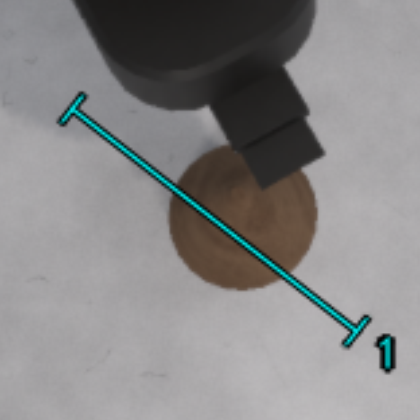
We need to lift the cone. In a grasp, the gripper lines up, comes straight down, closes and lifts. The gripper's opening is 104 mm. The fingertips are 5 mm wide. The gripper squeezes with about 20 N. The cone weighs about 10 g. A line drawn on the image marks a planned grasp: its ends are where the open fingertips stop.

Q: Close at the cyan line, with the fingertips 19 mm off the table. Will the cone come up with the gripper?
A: No
